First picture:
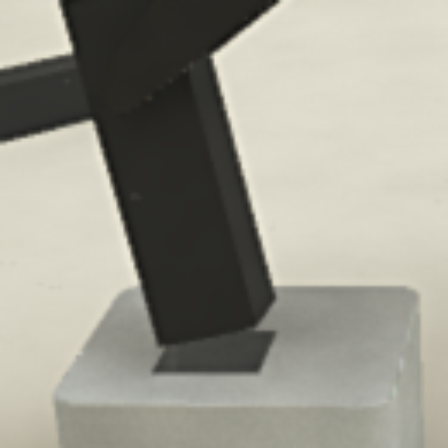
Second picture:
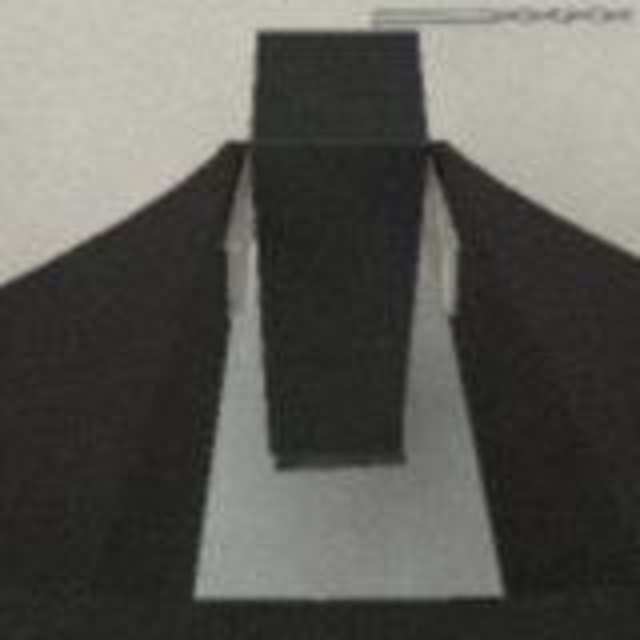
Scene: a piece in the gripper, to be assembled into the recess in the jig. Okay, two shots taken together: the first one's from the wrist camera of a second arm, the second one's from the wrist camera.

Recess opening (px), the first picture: [215, 351]
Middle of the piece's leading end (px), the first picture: [218, 324]
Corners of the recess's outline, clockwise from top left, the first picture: [174, 330], [277, 330], [258, 374], [151, 373]
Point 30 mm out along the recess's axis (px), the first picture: [202, 205]
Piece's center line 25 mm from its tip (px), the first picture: [184, 199]
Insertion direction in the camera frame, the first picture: [0.05, 0.90, 0.44]
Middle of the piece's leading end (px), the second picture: [333, 401]
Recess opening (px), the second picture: [337, 407]
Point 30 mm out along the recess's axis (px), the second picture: [313, 332]
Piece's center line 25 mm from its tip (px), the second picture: [335, 304]
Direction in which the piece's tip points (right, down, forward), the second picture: [0.00, 0.75, 0.66]
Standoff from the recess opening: 5.8 mm
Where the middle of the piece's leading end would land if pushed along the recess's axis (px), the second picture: [338, 414]
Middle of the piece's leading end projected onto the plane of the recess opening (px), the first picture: [221, 351]

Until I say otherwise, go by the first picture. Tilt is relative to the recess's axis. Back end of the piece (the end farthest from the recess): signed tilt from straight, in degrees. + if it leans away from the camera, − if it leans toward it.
9.9°

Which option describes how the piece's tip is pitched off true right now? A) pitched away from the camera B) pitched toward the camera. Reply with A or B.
B

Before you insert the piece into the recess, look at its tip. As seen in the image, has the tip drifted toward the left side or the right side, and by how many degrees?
The right side, 10.1 degrees

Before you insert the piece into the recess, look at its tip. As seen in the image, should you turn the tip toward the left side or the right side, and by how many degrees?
The left side, 10.1 degrees
